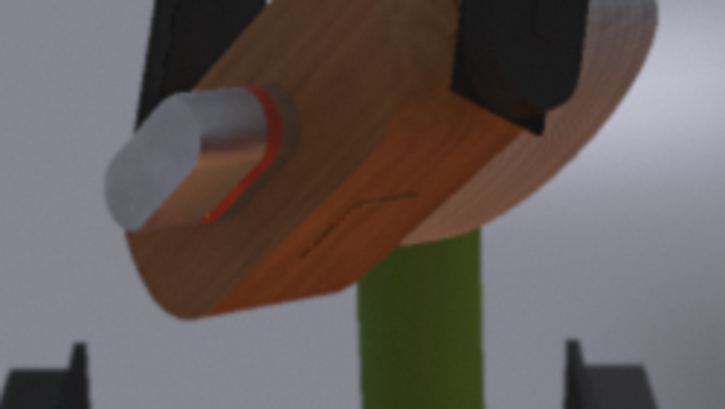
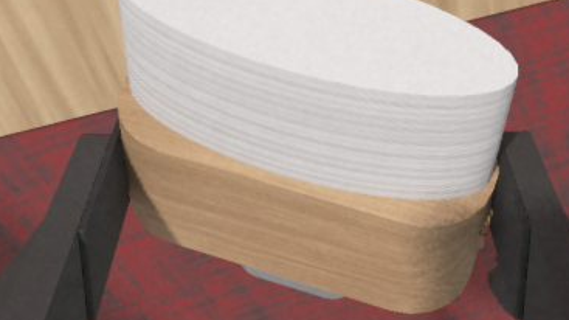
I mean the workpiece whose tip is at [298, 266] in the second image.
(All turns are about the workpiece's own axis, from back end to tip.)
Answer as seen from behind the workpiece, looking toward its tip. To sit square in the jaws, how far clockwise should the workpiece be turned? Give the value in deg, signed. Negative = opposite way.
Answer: -19
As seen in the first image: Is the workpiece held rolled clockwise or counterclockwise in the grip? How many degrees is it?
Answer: counterclockwise, 19 degrees
